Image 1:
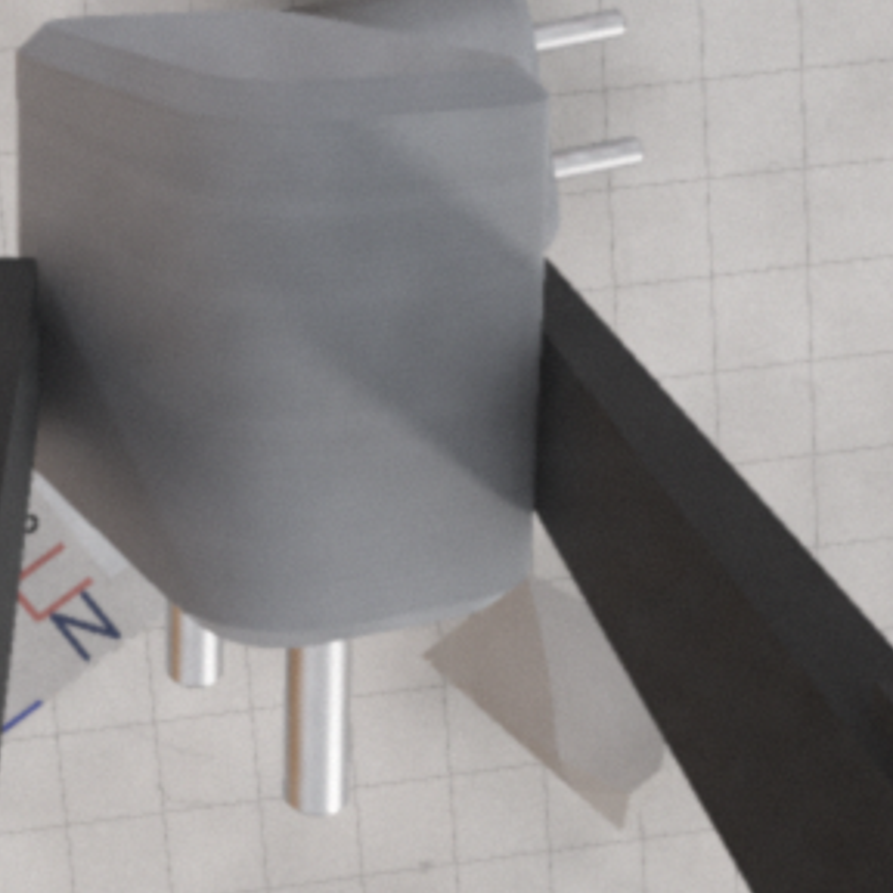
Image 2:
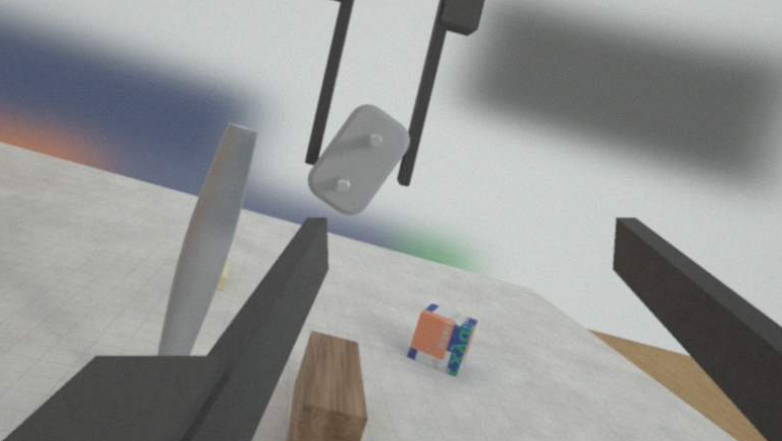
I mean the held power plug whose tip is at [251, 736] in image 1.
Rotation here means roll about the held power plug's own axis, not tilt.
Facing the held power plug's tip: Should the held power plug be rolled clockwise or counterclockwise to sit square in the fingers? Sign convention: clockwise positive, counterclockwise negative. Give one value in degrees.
-22
